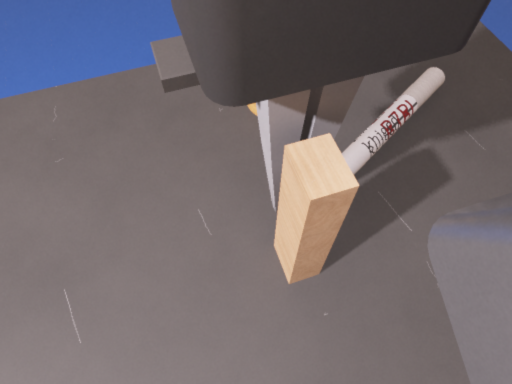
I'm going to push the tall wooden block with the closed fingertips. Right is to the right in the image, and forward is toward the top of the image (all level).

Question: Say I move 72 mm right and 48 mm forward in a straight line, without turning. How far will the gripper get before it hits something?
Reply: About 22 mm
